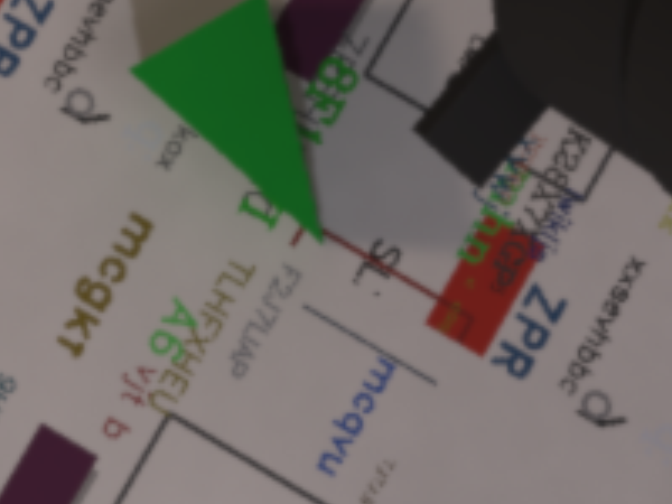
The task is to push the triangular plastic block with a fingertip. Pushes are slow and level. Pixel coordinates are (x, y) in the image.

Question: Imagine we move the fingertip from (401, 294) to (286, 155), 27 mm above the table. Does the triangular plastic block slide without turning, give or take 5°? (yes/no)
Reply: no
